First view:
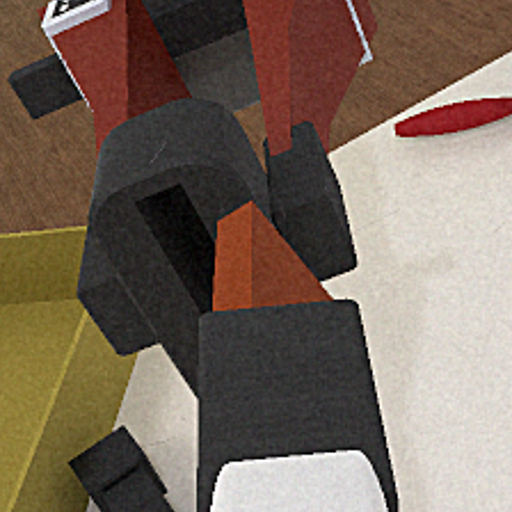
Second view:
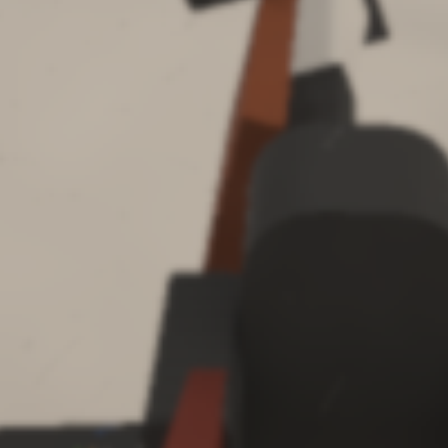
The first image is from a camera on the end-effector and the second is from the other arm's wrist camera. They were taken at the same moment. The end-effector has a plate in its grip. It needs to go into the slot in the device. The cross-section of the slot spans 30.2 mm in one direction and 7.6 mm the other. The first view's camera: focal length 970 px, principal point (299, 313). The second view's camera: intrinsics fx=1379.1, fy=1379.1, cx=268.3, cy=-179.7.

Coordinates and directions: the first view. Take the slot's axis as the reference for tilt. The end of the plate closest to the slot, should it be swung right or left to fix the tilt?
It should be swung left.

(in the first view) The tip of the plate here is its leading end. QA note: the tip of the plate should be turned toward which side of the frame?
Left

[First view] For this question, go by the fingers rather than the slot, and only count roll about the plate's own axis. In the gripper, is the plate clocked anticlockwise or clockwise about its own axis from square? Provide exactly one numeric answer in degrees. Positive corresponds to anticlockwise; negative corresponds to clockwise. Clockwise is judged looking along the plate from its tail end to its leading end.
+30.7

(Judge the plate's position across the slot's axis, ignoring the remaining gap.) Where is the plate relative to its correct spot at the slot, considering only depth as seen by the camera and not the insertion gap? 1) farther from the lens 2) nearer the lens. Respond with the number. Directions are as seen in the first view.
2

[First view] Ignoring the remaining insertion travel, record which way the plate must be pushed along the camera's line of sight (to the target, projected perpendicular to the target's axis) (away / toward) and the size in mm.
Away, 4 mm

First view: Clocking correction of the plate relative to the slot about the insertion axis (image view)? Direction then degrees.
CW 12.1 deg

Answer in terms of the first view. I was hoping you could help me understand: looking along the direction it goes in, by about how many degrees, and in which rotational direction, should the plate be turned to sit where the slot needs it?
12.1° clockwise
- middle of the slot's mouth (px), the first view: (202, 270)
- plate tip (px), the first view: (293, 280)
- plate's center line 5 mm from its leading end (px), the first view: (294, 300)
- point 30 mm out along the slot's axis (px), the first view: (203, 402)
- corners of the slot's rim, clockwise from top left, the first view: (133, 202), (180, 183), (264, 331), (221, 346)
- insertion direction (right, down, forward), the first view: [-0.08, -0.61, 0.79]
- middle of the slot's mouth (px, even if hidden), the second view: (348, 256)
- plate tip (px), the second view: (239, 214)
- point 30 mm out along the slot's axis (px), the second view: (344, 132)
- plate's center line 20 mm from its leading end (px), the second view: (252, 131)
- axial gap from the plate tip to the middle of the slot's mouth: 10 mm
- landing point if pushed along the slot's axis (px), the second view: (234, 259)
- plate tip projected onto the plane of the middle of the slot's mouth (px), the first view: (288, 241)

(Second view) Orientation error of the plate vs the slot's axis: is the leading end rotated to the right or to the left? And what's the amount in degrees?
2.0° left

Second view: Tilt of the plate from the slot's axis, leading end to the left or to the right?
left

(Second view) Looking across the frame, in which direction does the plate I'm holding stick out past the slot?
To the left.

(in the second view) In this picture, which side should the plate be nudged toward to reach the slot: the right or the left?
It should be nudged toward the right.
